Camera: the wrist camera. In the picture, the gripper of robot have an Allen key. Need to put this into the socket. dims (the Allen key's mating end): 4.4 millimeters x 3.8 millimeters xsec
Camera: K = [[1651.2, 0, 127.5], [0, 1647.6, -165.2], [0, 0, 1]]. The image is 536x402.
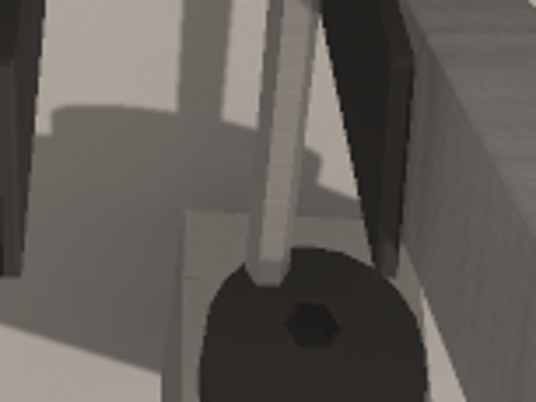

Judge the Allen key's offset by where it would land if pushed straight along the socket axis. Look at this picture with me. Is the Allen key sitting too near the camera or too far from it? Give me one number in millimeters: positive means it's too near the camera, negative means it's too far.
-3.3 mm
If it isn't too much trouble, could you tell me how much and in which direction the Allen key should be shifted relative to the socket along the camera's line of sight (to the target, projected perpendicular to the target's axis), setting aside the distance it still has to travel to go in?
3.3 mm toward the camera
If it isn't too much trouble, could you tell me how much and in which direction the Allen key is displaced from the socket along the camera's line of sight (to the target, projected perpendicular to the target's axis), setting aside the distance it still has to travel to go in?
3.3 mm away from the camera
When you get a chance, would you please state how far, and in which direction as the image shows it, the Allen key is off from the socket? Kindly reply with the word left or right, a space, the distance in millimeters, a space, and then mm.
left 5.6 mm
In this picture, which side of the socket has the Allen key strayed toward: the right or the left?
It has strayed toward the left.
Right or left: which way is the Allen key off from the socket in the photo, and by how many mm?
Left, 5.6 mm
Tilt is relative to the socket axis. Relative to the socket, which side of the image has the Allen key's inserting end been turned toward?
Right
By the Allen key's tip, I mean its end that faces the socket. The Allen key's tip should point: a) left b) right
a
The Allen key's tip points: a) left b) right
b
